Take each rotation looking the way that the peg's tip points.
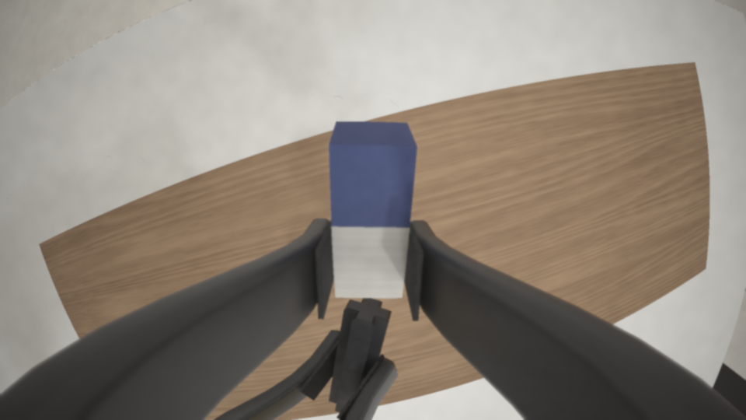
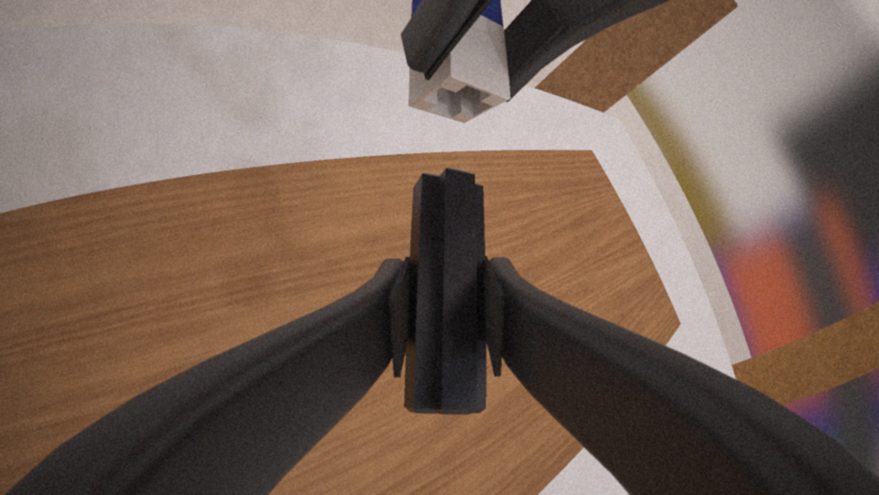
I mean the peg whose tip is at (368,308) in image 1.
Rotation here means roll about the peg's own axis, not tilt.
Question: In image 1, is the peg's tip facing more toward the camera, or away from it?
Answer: toward
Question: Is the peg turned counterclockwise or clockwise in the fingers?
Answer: clockwise
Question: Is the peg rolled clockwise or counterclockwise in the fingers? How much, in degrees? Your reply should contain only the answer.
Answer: 21 degrees clockwise
